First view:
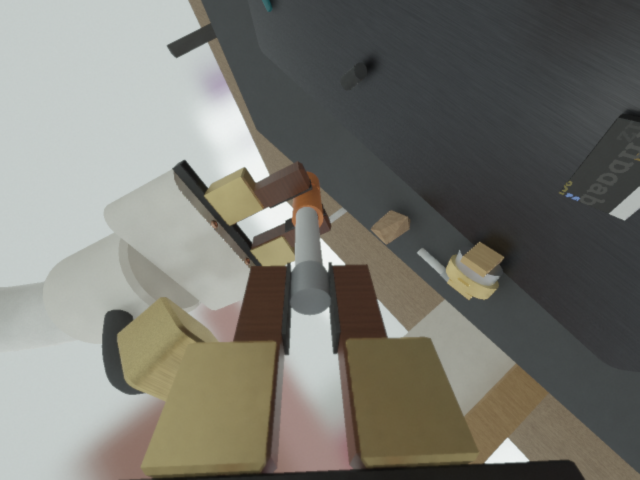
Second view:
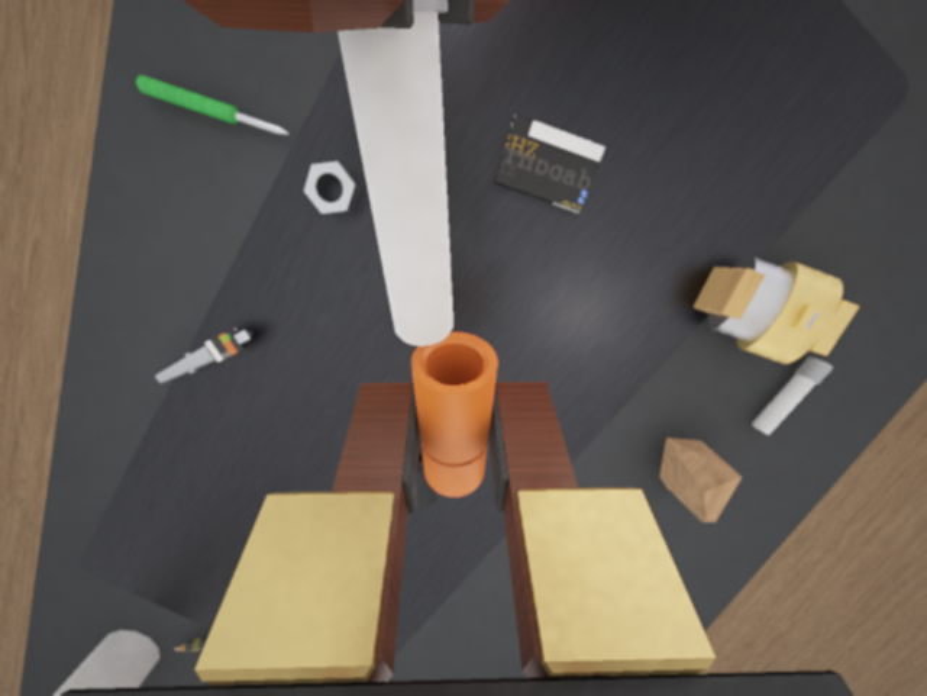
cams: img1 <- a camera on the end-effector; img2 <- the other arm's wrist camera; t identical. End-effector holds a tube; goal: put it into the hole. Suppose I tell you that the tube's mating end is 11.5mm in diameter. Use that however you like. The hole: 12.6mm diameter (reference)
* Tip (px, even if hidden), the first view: [306, 215]
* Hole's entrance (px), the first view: [307, 219]
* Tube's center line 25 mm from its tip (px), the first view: [308, 243]
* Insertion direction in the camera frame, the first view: [-0.04, -0.64, 0.77]
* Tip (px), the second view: [424, 328]
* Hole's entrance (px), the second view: [454, 360]
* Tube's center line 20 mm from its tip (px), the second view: [412, 231]
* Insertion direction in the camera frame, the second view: [-0.01, 0.71, 0.71]
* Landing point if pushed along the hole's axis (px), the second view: [426, 352]
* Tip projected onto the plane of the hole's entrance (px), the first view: [306, 209]
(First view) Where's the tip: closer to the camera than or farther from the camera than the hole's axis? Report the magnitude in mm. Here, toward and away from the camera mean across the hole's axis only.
6.5 mm closer
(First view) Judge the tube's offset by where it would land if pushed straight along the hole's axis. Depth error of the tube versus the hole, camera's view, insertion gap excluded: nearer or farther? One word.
nearer
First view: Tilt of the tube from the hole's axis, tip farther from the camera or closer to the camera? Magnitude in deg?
3° farther
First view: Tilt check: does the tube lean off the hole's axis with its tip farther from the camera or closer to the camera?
Farther
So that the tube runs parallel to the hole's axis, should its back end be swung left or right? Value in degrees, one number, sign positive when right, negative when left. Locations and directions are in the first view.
-1
